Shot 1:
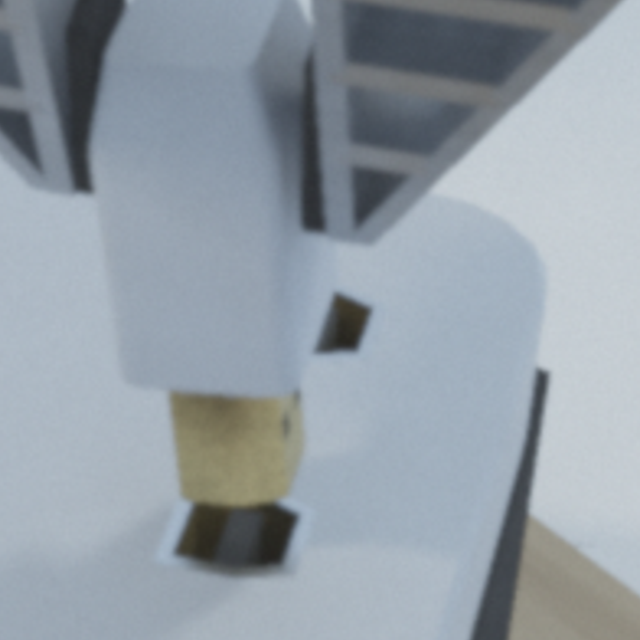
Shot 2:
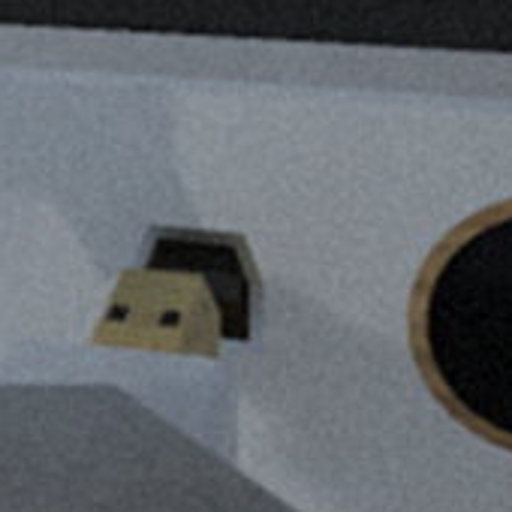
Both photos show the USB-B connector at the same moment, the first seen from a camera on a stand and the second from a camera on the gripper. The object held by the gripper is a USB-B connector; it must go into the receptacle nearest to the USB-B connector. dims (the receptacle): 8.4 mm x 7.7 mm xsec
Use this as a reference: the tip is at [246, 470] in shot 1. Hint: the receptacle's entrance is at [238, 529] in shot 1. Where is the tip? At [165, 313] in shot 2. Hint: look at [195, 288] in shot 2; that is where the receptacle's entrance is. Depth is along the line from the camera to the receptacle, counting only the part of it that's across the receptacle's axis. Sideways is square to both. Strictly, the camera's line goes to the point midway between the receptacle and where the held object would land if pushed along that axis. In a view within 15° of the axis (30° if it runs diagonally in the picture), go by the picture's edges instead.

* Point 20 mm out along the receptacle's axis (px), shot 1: [258, 296]
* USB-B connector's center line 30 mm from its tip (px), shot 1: [206, 102]
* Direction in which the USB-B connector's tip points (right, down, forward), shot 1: [0.14, 0.74, 0.65]
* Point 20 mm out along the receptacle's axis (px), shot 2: [115, 434]
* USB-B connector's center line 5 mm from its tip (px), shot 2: [148, 355]
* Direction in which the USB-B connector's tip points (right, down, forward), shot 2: [0.22, -0.38, 0.90]
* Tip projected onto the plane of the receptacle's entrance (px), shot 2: [179, 287]
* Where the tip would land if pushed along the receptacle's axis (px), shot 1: [242, 519]
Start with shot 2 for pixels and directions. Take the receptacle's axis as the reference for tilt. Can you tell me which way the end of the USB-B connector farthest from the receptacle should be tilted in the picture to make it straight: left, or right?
Left
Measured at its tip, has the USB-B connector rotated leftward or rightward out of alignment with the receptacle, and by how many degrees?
Leftward, 6°
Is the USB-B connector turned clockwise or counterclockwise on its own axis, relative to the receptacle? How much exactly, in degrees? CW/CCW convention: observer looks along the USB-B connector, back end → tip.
0°
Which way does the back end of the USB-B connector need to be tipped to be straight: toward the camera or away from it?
The back end needs to be tipped toward the camera.
